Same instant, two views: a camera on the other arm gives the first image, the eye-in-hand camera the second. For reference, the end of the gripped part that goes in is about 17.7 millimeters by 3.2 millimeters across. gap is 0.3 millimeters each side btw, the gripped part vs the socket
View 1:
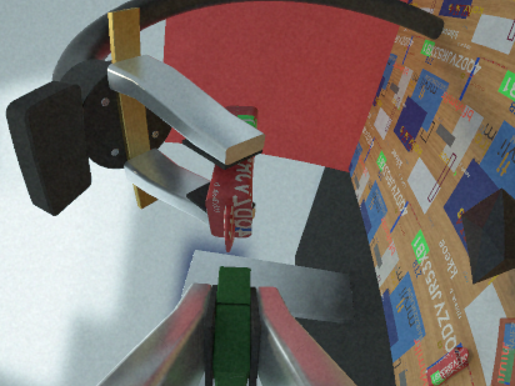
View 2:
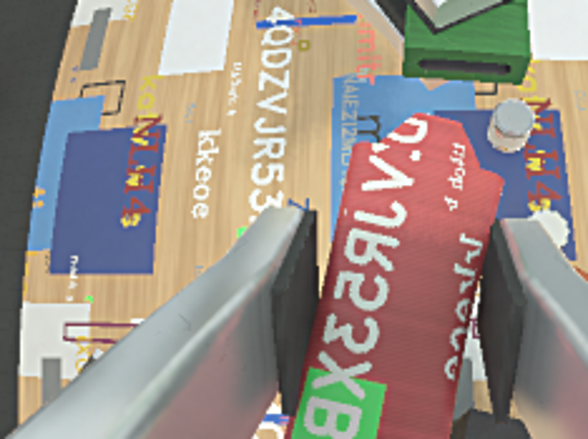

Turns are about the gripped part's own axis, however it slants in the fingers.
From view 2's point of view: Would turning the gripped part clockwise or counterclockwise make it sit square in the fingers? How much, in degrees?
counterclockwise, 4°
